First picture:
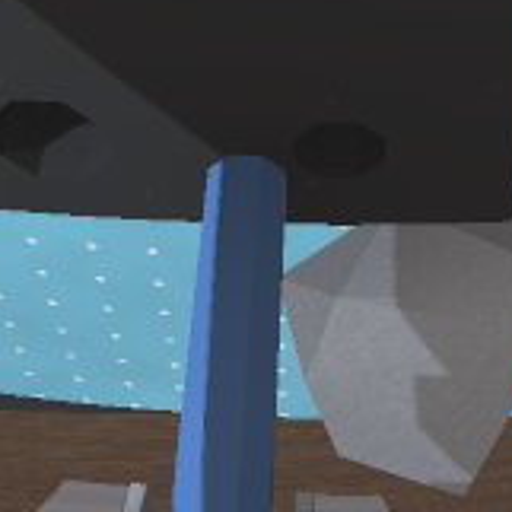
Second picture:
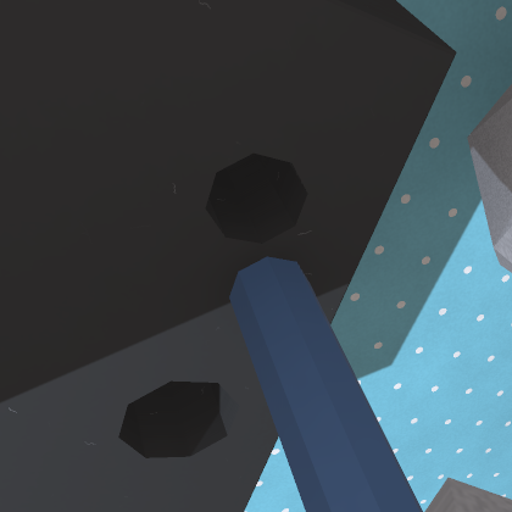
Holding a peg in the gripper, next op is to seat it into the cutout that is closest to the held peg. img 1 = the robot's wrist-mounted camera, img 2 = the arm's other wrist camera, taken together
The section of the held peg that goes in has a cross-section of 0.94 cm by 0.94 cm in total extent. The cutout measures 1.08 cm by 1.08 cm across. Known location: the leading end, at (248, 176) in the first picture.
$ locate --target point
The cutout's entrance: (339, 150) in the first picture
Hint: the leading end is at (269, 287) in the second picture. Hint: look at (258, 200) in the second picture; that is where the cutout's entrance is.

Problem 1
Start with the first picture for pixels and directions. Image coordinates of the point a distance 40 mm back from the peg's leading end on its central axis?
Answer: (225, 466)

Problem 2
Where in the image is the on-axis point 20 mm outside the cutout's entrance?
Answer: (337, 288)

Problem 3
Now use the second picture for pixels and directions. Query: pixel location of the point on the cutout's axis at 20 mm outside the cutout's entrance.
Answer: (313, 308)

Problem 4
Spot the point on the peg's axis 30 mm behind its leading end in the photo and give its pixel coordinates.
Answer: (345, 465)

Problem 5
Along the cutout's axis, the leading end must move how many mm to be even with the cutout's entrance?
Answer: 0 mm

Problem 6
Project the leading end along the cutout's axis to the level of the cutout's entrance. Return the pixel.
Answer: (268, 286)

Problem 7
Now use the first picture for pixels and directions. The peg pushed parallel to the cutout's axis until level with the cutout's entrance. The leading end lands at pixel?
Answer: (248, 174)

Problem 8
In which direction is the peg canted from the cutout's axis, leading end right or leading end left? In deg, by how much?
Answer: 0 degrees

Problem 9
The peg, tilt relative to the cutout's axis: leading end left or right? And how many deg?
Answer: 0 degrees

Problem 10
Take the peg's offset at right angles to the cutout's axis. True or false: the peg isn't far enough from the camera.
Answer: False

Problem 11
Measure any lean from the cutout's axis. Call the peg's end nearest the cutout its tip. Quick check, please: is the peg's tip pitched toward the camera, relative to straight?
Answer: No

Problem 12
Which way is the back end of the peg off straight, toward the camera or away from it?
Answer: Toward the camera, by 2°.
